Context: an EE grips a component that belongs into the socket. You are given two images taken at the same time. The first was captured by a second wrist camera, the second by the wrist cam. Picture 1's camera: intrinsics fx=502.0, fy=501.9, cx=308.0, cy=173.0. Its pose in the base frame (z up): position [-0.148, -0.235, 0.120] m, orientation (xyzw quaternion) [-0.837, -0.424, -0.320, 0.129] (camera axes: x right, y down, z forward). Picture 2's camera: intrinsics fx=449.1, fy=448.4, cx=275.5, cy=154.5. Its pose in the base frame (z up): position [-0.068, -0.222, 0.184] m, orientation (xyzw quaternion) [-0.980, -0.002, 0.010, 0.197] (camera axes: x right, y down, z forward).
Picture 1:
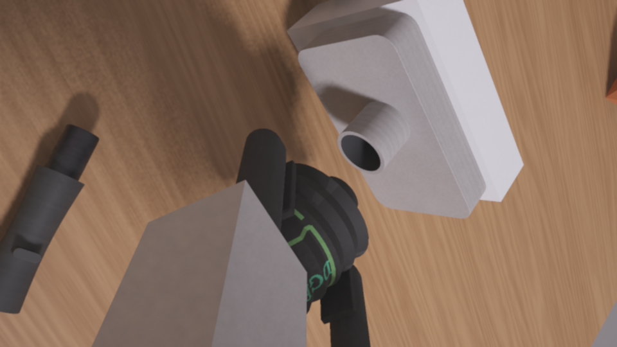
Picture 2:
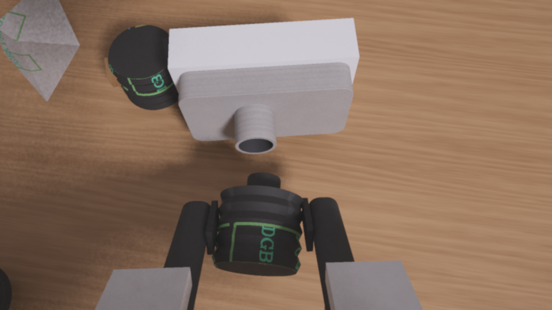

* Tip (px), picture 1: (340, 194)
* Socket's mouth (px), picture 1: (360, 153)
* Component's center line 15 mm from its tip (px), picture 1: (307, 225)
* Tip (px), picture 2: (264, 178)
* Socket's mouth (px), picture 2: (255, 145)
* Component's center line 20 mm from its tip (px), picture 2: (259, 226)
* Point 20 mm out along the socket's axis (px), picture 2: (257, 191)
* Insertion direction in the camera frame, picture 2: [-0.06, -0.92, 0.39]
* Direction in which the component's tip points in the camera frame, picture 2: [0.08, -0.92, 0.39]
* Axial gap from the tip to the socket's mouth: 15 mm
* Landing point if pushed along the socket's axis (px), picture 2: (262, 143)
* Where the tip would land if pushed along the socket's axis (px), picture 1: (368, 160)
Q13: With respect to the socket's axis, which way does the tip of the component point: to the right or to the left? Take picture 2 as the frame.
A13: Right
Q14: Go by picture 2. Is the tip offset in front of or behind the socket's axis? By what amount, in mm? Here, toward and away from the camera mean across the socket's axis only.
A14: 2 mm in front
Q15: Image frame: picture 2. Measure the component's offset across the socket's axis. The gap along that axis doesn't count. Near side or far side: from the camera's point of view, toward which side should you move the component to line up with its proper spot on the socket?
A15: Far side
